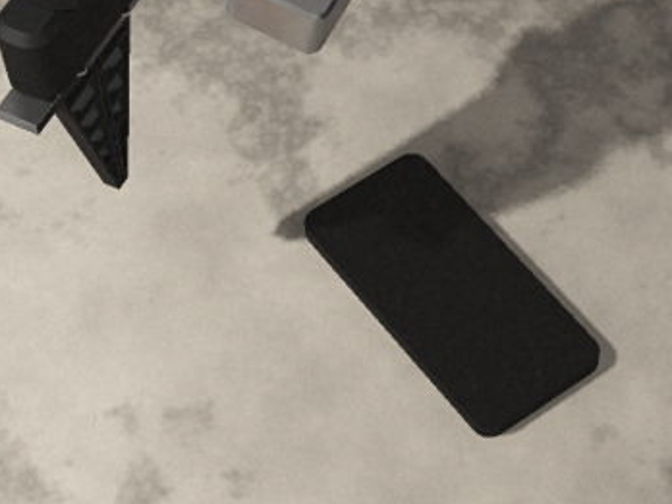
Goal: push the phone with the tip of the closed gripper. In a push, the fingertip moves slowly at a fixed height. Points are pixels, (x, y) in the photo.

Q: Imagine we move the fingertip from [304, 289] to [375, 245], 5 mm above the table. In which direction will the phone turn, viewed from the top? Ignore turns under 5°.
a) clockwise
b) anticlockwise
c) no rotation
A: a
